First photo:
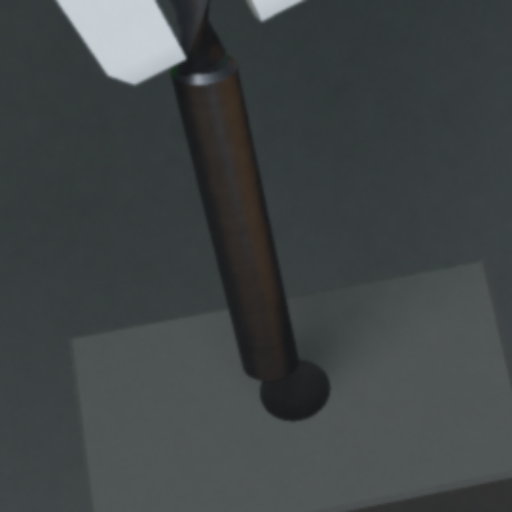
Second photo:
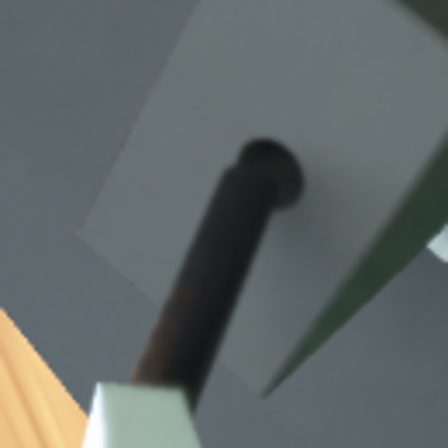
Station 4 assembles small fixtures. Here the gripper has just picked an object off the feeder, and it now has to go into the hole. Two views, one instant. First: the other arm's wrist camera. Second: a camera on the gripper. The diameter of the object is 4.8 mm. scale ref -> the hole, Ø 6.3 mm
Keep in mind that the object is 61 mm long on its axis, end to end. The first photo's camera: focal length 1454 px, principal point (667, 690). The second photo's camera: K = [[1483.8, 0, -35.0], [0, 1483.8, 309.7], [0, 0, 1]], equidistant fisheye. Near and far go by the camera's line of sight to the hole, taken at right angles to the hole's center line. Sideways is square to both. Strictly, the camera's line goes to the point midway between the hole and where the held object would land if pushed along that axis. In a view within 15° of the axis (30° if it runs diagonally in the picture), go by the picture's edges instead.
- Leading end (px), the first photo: (272, 368)
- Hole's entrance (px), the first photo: (295, 390)
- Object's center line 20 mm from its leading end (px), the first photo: (223, 155)
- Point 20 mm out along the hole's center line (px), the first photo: (237, 254)
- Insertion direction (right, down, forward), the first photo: [-0.02, 0.32, 0.95]
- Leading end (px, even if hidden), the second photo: (250, 183)
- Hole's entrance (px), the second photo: (270, 174)
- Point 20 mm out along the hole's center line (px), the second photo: (127, 276)
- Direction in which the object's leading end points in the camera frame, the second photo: [0.39, -0.67, 0.63]
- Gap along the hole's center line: 4.0 mm
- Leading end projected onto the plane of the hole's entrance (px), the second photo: (276, 165)
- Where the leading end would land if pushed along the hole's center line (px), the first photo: (282, 392)
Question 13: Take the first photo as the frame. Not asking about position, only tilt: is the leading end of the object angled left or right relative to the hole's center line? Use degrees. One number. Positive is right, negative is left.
-9
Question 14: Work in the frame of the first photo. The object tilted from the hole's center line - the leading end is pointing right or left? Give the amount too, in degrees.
9° left
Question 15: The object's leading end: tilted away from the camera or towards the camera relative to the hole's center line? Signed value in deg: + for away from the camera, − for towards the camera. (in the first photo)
-19
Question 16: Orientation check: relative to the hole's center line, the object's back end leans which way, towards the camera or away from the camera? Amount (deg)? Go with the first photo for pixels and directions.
19° away
